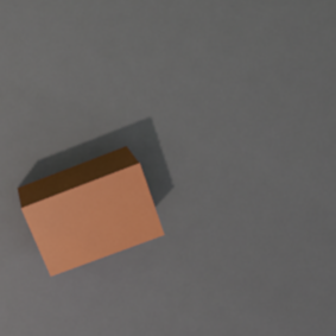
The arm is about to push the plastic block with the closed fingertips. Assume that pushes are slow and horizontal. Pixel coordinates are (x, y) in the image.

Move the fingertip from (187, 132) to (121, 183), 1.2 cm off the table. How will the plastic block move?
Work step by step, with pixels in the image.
In the image, it goes mostly left.
The center of mass is at (88, 210).
The push's line passes through the center of mass.
Pushing left, through the center of mass, slides it with almost no turn.
Answer: It slides along with almost no turn.
